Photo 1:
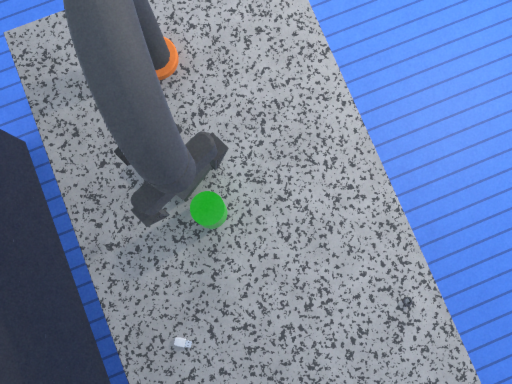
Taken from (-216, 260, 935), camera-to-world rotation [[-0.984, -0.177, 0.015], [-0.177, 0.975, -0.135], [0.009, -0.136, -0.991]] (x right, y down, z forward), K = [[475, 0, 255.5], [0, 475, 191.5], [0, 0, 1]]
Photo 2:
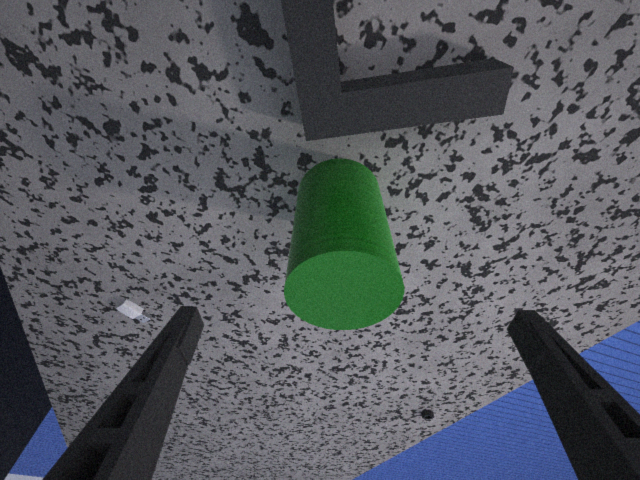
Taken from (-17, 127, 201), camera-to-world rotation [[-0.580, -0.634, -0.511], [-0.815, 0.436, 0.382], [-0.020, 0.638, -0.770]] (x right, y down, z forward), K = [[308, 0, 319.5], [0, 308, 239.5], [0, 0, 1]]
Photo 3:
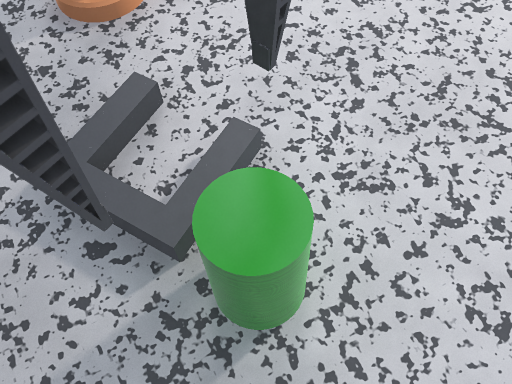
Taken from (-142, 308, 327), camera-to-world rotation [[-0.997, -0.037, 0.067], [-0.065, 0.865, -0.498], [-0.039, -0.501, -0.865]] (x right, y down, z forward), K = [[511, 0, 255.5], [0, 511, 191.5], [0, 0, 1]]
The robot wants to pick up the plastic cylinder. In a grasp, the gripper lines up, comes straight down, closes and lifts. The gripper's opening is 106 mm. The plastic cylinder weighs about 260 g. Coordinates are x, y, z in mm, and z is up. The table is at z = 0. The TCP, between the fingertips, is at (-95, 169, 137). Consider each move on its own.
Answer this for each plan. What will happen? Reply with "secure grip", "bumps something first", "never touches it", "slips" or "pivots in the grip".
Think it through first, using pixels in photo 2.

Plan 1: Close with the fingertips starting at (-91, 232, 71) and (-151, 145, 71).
Open fingertips: (249, 256) and (434, 257)
Their height above the table: 71 mm
Way in: clear.
The fingers overlap it by 26 mm from their tips.
Width at the pads: 61 mm
Once gripped, the pads press on it head-on.
Weight: about 260 g
Center of mass: (340, 236), 3 mm horizontally from the middle of where it's gripped
The pads can hold that.
Answer: secure grip

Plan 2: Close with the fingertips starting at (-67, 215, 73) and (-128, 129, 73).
Open fingertips: (239, 217) and (448, 218)
Their height above the table: 73 mm
Way in: clear.
The fingers overlap it by 23 mm from their tips.
They meet a corner or a slope.
That's too steep for friction to hold.
Answer: slips

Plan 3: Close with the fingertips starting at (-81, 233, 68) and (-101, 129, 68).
Open fingertips: (237, 242) and (424, 175)
Their height above the table: 68 mm
Way in: clear.
The fingers overlap it by 29 mm from their tips.
They meet a corner or a slope.
That's too steep for friction to hold.
Answer: slips

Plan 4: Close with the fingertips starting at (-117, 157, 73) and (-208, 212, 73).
Open fingertips: (387, 230) and (378, 342)
Their height above the table: 73 mm
Way in: a finger hits the plastic cylinder at (387, 261).
Answer: bumps something first

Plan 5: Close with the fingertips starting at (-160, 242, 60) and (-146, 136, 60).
Open fingertips: (308, 309) and (440, 233)
Their height above the table: 60 mm
Way in: clear.
The fingers overlap it by 37 mm from their tips.
They meet a corner or a slope.
That's too steep for friction to hold.
Answer: slips
